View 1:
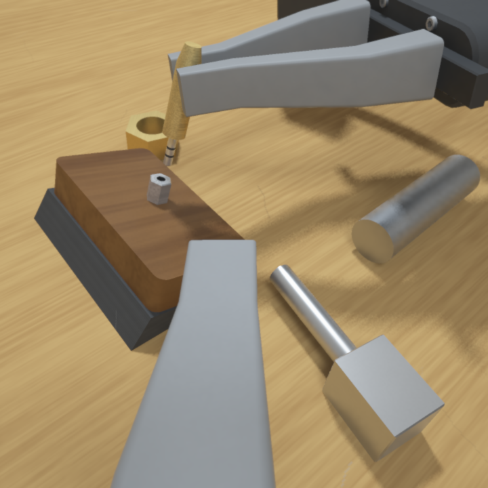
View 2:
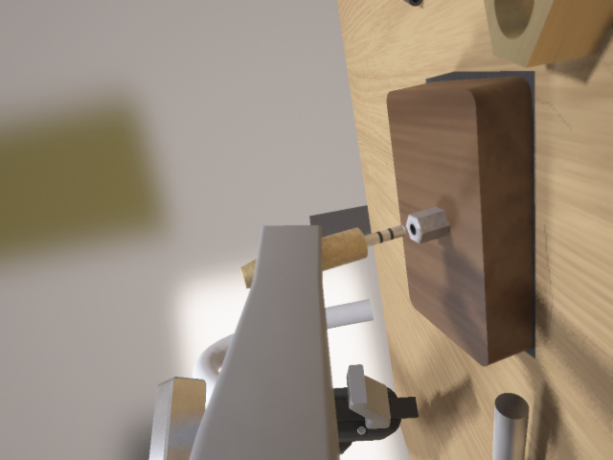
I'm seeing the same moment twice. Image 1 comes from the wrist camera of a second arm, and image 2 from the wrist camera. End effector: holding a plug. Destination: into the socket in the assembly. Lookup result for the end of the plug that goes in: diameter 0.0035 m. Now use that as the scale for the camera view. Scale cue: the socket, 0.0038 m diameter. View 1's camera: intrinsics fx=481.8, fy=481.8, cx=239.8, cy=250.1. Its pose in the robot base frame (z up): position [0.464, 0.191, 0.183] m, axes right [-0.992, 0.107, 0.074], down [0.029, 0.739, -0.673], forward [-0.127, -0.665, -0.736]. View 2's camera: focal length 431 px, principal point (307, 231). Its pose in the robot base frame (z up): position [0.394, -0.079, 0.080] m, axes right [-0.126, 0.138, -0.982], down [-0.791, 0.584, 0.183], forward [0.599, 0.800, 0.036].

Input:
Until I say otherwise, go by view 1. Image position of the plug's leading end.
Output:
(167, 164)
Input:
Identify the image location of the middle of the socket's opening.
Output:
(161, 178)
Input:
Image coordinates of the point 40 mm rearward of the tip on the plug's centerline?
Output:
(187, 70)
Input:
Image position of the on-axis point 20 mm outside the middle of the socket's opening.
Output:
(170, 135)
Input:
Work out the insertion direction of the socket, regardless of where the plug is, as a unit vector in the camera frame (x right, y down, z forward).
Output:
[-0.28, 0.76, 0.58]
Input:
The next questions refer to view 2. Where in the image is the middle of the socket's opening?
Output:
(413, 229)
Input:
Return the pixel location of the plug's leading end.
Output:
(403, 230)
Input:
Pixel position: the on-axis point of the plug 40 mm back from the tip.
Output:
(275, 268)
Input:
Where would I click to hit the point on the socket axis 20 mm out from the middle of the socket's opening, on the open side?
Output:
(354, 247)
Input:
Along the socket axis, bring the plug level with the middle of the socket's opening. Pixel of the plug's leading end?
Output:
(418, 225)
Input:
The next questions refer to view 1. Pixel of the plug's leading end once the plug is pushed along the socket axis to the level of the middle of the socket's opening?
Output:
(165, 174)
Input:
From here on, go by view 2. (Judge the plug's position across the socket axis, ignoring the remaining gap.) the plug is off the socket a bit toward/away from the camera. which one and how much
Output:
toward, 4.2 mm
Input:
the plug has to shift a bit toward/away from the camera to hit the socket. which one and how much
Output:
away, 4.2 mm
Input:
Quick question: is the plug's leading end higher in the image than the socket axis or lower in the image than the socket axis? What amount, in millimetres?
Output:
Higher, 0.7 mm
